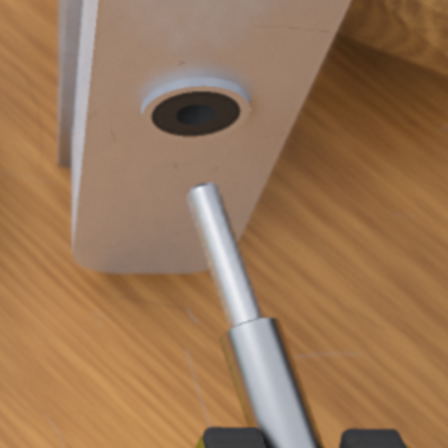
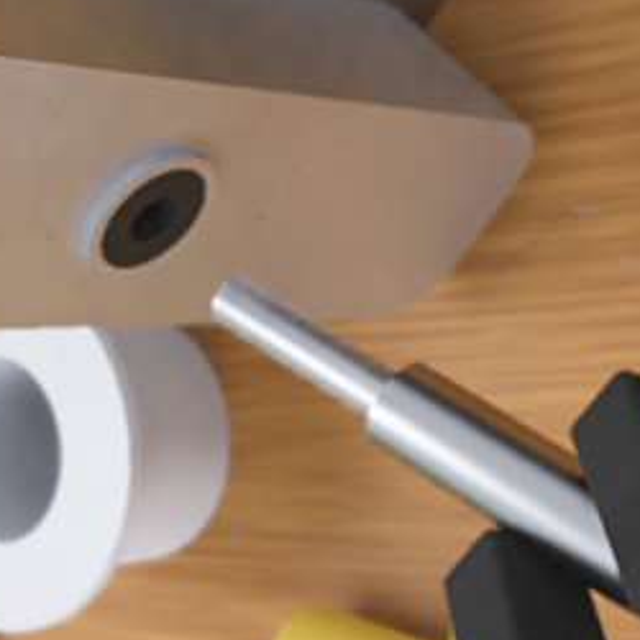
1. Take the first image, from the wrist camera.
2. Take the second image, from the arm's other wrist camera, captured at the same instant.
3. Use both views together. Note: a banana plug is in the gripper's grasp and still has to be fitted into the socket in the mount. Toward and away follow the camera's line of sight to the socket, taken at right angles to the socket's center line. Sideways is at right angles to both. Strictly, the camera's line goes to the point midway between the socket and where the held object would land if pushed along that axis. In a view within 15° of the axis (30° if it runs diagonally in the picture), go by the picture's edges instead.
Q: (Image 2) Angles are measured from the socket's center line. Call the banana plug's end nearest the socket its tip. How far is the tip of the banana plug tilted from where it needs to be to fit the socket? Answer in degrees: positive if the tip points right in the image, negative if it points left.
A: -13°
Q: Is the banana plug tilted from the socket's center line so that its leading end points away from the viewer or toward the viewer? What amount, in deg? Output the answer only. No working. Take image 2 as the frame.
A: 8° away
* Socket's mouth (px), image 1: [195, 114]
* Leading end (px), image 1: [201, 188]
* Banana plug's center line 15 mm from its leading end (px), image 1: [241, 306]
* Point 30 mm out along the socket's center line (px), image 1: [205, 354]
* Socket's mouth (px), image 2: [153, 219]
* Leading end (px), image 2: [225, 296]
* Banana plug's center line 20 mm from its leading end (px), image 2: [420, 418]
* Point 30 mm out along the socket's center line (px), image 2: [389, 480]
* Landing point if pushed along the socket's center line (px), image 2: [153, 216]
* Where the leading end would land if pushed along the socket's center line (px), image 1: [198, 113]
